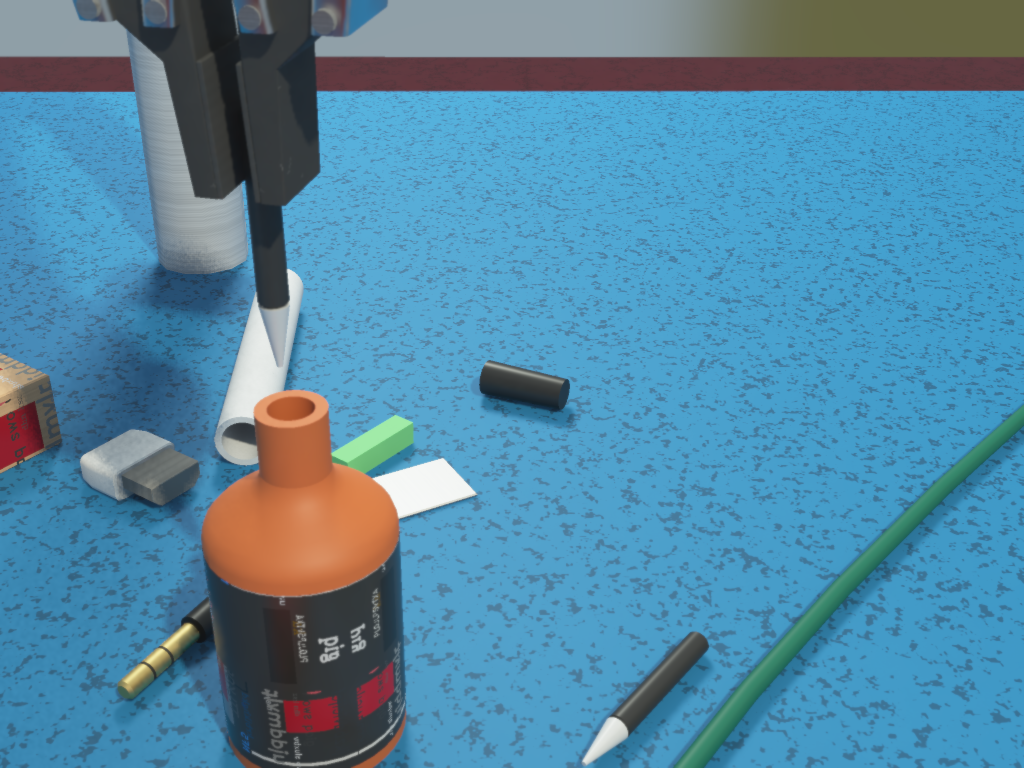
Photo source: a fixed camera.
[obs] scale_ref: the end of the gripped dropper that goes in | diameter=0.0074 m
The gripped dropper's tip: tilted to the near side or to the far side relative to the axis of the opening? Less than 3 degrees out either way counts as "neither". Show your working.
If it were straight, the gripped dropper would be seen about 62° from end-on
It's seen about 62° from end-on
Its top leans 62 - 62 = 0°
Final answer: neither

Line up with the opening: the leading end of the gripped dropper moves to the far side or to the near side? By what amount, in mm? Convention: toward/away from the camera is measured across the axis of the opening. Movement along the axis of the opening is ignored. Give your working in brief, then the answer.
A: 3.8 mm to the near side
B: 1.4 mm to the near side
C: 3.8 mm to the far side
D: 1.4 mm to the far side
Tip at (279, 365), opening at (291, 408)
Gap along the axis ≈ 11.1 mm
Pushed straight in, it lands at (283, 406)
Its miss has a component of 2.9 px to the far side
Scale that way ≈ 2.06 px/mm
Offset = 2.9 / 2.06 = 1.4 mm
Final answer: B

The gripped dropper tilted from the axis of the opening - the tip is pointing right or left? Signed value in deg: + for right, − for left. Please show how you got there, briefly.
Tip at (279, 365)
30 mm back along its center line: (268, 248)
If it were straight, that would be at (269, 249)
The difference has a component of 0.6 px left
At about 4.51 px/mm, that's 0.6 / 4.51 = 0.1 mm
Its top leans asin(0.1 / 30) = 0° that way
Final answer: 0
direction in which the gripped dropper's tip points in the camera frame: [-0.01, 0.87, 0.49]
